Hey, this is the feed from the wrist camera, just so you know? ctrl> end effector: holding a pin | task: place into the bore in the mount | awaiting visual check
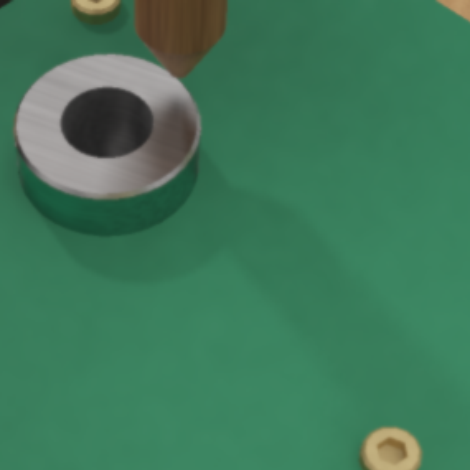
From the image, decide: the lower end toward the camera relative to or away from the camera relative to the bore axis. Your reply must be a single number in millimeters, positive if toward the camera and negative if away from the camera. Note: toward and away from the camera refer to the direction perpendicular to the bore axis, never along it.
-5
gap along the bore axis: 2 mm
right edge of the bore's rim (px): (153, 121)
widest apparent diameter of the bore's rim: 93 px
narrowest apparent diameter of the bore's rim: 71 px
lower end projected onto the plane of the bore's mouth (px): (178, 88)
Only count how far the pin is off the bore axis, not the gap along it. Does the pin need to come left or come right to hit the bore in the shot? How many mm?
Left, 8 mm
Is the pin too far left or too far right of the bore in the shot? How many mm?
Right, 8 mm
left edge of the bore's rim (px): (60, 122)
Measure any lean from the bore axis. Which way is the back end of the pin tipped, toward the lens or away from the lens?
Away from the lens
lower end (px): (179, 71)
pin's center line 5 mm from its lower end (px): (180, 30)
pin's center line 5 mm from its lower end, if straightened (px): (180, 33)
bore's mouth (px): (106, 122)
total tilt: 5 degrees
